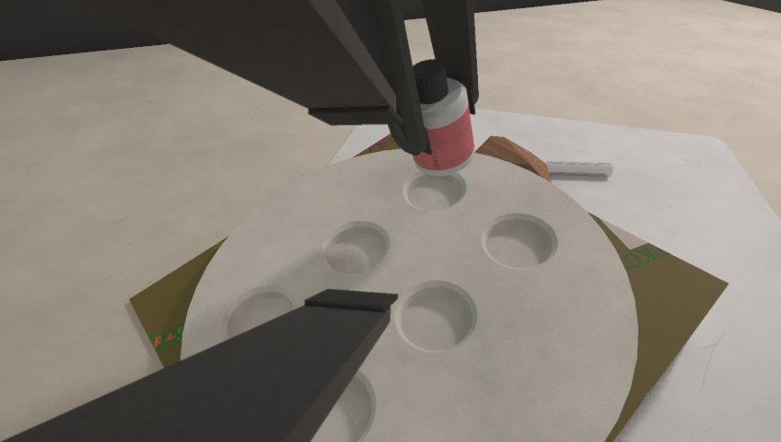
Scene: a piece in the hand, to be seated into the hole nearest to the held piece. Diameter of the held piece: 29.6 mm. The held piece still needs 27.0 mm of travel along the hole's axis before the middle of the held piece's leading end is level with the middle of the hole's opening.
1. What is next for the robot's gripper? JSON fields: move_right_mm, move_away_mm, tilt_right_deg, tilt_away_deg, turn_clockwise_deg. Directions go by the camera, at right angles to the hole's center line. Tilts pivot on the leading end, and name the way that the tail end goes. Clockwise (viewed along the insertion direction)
{"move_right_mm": -6.5, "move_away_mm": 8.4, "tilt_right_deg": 6, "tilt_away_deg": 2, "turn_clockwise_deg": 0}
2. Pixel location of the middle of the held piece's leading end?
(444, 157)
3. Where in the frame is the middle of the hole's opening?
(434, 188)
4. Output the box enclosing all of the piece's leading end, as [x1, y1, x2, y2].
[419, 141, 471, 175]
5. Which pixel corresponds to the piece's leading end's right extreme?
(470, 153)
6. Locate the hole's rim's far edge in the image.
(433, 170)
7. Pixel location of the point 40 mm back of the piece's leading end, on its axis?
(429, 86)
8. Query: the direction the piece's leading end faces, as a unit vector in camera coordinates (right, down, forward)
[0.25, 0.65, 0.72]
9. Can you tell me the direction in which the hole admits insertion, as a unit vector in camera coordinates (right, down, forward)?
[0.14, 0.69, 0.71]
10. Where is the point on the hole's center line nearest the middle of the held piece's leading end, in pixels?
(430, 148)
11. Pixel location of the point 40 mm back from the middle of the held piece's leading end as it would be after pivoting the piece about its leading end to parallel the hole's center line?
(440, 83)
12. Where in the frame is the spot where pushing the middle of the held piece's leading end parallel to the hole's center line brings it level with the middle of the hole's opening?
(447, 197)
